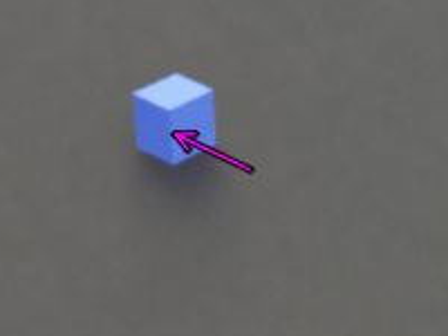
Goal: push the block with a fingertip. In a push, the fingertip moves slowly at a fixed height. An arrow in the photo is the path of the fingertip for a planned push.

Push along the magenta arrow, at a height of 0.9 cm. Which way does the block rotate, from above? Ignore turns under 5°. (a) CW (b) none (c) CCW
a
